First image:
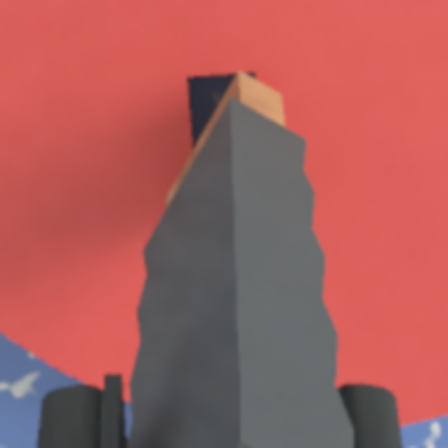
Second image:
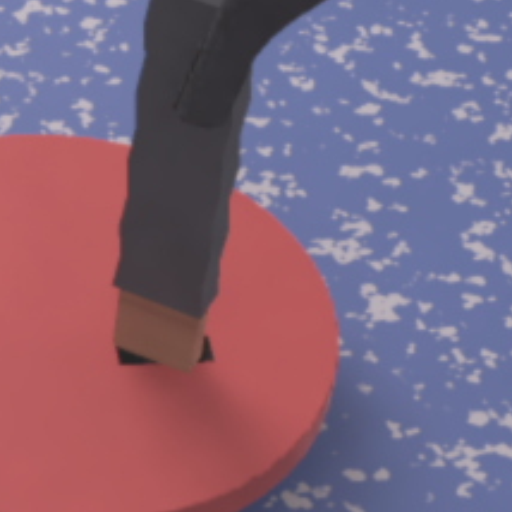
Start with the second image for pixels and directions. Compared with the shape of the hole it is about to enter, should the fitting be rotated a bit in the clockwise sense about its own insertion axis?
No

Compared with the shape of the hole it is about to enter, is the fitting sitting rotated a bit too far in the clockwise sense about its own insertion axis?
Yes

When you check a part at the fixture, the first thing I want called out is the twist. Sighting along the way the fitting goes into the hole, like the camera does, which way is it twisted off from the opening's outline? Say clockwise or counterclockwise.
clockwise

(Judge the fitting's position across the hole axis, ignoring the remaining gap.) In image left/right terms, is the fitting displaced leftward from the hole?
Yes

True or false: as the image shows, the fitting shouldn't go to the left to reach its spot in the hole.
True

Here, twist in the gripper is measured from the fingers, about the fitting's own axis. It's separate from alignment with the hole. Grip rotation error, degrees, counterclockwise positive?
-30°

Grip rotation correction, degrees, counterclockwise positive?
+30°

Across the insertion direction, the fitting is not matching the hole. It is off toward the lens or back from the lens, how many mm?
Toward the lens, 0.9 mm.

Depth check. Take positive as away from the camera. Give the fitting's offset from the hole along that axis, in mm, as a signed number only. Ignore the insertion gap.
-0.9

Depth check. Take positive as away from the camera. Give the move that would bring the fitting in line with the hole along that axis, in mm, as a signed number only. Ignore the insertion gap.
+0.9
